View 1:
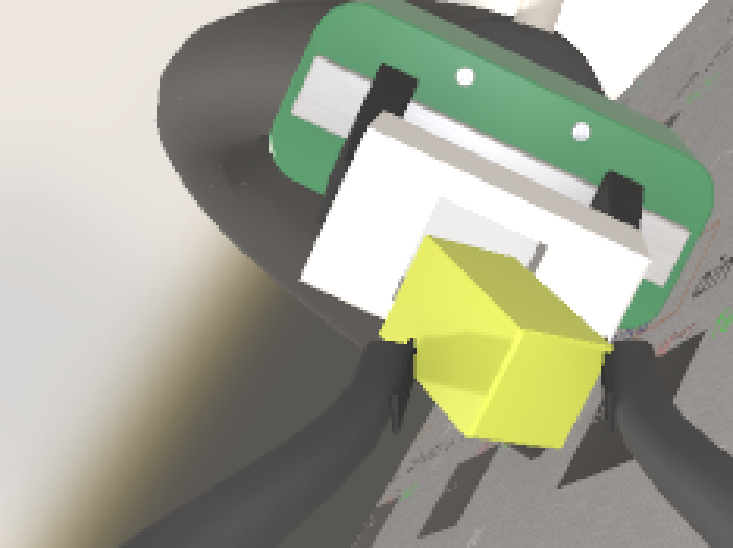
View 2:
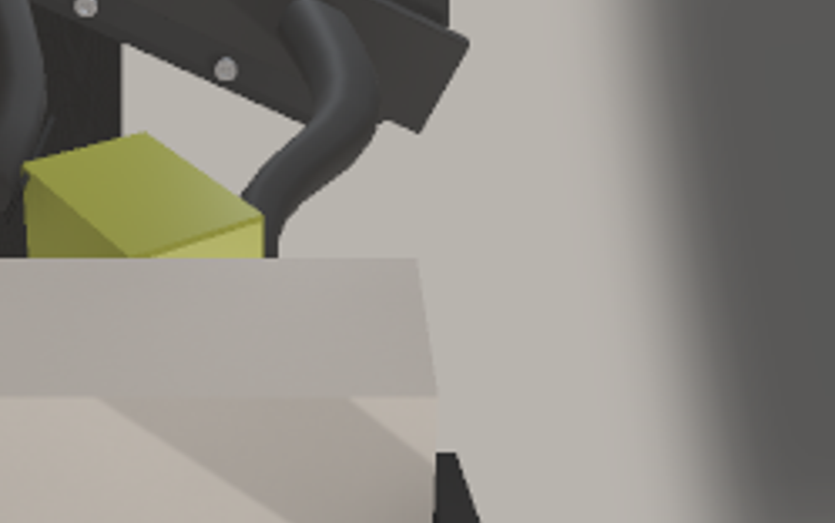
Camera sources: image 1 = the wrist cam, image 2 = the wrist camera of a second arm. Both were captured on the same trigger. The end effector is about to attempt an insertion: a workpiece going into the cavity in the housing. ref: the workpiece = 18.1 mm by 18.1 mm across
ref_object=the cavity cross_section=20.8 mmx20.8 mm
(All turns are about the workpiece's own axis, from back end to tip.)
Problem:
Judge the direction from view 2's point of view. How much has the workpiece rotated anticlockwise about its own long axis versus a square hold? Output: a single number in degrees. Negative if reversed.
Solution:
31
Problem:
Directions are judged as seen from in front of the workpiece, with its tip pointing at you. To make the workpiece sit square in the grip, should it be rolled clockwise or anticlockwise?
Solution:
clockwise
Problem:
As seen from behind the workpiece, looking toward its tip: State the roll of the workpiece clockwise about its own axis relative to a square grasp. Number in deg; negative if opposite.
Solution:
31
